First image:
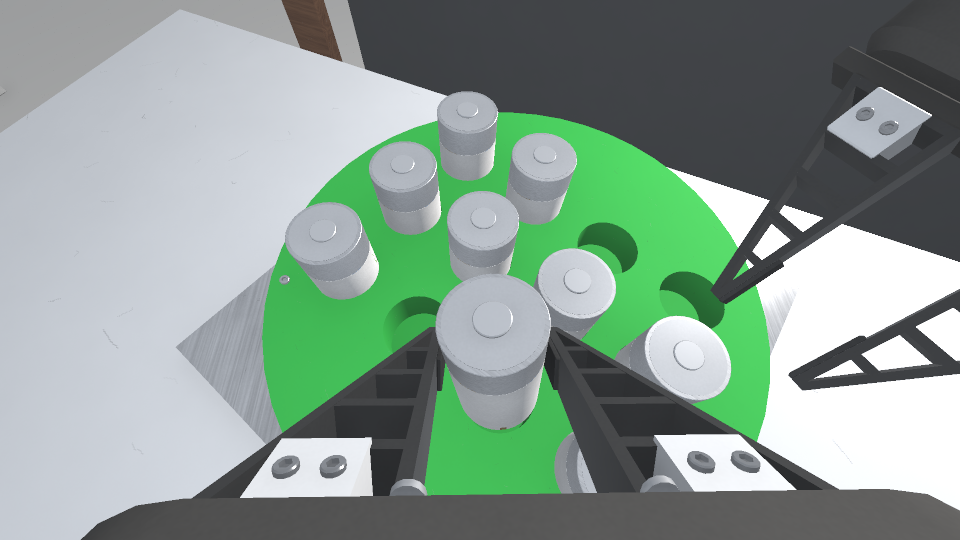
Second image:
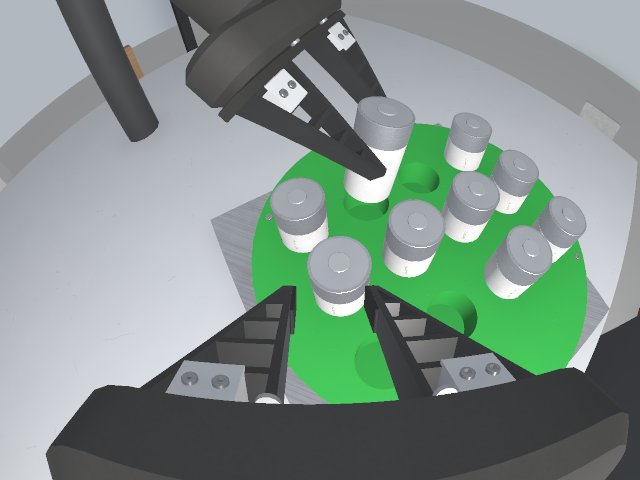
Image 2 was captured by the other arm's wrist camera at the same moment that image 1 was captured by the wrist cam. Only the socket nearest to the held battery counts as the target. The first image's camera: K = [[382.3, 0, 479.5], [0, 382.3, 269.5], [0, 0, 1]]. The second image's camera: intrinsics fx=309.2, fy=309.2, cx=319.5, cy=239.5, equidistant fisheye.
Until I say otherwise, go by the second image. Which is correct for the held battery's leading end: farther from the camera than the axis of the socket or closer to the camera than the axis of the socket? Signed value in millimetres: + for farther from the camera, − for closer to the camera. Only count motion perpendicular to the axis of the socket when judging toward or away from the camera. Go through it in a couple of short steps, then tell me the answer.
Leading end at [367, 185], socket at [366, 202]
Gap along the axis ≈ 16.4 mm
Pushed straight in, it lands at [366, 200]
Its miss has a component of 1.8 px farther from the camera
Scale that way ≈ 1.07 px/mm
Offset = 1.8 / 1.07 = 1.7 mm
Answer: 1.7

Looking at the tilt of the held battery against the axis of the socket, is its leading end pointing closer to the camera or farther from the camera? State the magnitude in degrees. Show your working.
Leading end at [367, 185]
50 mm back along its center line: [382, 126]
If it were straight, that would be at [370, 127]
The difference has a component of 2.9 px farther from the camera
At about 1.03 px/mm, that's 2.9 / 1.03 = 2.8 mm
Its top leans asin(2.8 / 50) = 3° that way, so its leading end points closer to the camera
Answer: closer, 3°

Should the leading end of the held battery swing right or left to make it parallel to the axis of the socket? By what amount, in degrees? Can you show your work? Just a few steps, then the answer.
Leading end at [367, 185]
50 mm back along its center line: [382, 126]
If it were straight, that would be at [370, 127]
The difference has a component of 12.9 px right
At about 1.74 px/mm, that's 12.9 / 1.74 = 7.4 mm
Its top leans asin(7.4 / 50) = 9° that way, so its leading end points left
Answer: right, 9°
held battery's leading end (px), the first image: [497, 388]
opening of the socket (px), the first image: [498, 393]
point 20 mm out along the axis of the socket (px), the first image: [502, 385]
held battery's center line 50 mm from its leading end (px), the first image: [493, 336]
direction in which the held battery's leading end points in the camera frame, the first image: [0.06, 0.57, 0.82]
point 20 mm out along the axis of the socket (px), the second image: [367, 183]
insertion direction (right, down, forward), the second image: [0.08, 0.53, 0.85]
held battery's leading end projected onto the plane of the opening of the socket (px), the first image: [495, 395]

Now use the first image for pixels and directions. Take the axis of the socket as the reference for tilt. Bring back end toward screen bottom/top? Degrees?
Toward screen bottom, 7°

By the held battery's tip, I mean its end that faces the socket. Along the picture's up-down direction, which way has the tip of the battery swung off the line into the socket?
Downward
